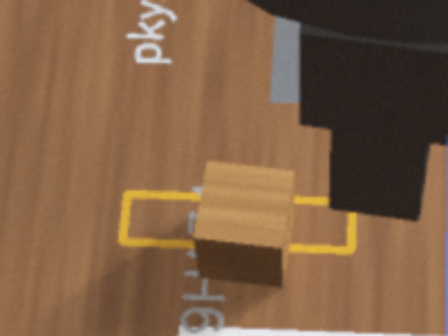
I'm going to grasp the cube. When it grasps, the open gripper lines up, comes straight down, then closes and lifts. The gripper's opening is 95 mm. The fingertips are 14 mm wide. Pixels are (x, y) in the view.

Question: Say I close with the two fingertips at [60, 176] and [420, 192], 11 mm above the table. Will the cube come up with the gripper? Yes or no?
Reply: Yes
